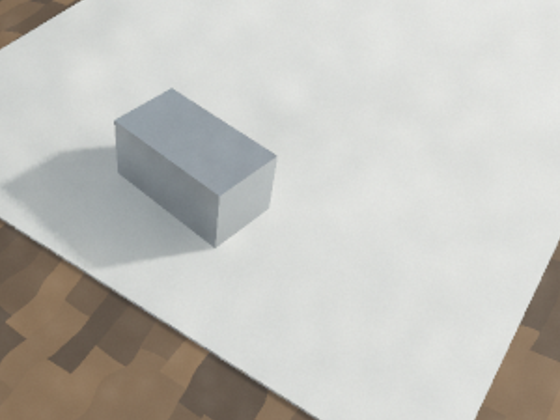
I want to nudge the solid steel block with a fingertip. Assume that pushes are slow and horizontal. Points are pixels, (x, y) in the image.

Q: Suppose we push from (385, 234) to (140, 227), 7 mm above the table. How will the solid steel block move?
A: It slides, and turns clockwise by about 40° (seen from above).
